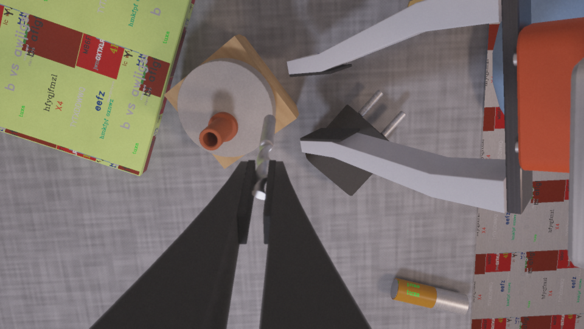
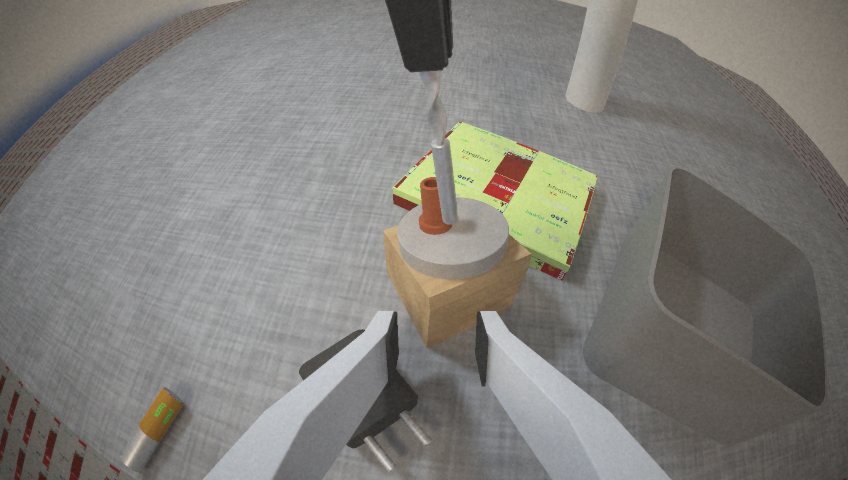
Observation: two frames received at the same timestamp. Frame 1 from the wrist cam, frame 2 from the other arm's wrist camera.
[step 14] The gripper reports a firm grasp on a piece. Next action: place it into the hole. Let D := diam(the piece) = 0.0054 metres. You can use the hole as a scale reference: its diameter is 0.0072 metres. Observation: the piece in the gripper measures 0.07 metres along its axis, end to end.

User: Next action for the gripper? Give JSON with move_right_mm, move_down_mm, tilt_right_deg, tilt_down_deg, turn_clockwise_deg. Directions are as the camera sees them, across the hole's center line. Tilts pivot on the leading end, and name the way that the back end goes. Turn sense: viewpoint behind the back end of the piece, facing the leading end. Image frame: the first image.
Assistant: {"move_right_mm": -29.5, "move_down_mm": 11.9, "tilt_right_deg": -10, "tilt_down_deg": -2, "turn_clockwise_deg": 0}
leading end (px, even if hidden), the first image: (269, 119)
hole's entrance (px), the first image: (209, 139)
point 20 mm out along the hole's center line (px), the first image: (194, 155)
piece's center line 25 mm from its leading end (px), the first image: (267, 140)
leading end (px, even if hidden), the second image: (450, 220)
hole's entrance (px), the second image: (432, 182)
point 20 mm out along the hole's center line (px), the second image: (429, 138)
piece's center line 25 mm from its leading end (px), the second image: (442, 159)
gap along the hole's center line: 2.5 mm
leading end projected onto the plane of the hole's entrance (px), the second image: (450, 226)
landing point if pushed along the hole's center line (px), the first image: (271, 118)
